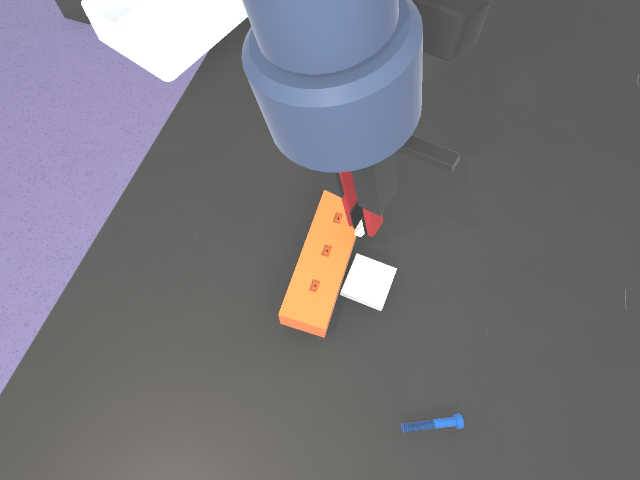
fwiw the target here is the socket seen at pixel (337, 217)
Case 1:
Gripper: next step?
Tilt the gripped wire connector's upper end 16° left, pivoting on its tip. Turn it 3° clockwise, as seen from its upper end. Shift the gripped wire connector 17 mm left and 10 mm away from the camera. Then slide it straight in.

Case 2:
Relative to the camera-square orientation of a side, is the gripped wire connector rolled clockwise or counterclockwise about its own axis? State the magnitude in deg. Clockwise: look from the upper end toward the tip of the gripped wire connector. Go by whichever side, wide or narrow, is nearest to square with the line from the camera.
Counterclockwise, 26°

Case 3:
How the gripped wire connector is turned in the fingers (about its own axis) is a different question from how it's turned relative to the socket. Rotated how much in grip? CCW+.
+22°
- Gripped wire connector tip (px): [358, 230]
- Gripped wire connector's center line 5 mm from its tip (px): [361, 228]
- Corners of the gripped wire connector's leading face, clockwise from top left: [356, 224], [363, 227], [360, 237], [354, 234]
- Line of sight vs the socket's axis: 28°
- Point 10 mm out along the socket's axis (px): [338, 211]
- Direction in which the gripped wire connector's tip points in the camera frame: [-0.28, 0.36, 0.89]
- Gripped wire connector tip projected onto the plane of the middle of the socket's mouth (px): [358, 232]
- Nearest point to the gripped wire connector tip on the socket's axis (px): [338, 216]
